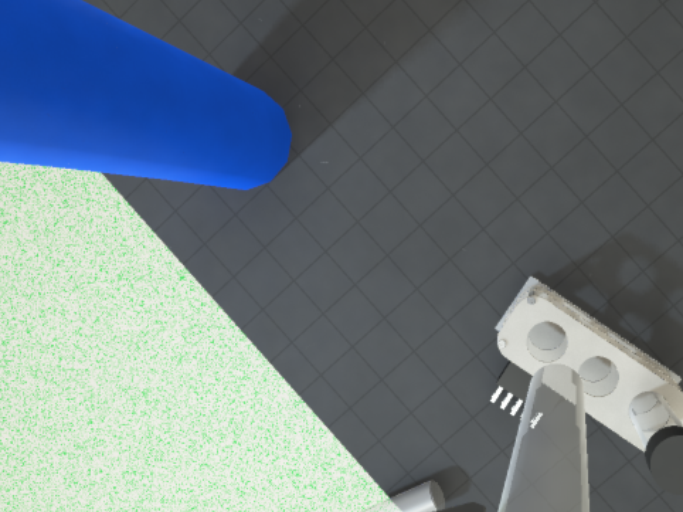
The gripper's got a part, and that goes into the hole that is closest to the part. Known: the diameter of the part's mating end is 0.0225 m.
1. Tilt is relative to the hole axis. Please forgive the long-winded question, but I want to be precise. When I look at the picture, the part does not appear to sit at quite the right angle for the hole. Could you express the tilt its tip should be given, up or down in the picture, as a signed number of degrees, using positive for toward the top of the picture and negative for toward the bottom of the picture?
-3°

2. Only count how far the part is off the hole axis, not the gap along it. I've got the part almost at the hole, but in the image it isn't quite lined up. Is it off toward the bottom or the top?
bottom

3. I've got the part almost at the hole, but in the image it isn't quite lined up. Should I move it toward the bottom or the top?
top

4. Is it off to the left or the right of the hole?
right

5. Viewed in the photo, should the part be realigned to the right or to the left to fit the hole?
Left

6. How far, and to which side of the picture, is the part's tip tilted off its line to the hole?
3° to the right
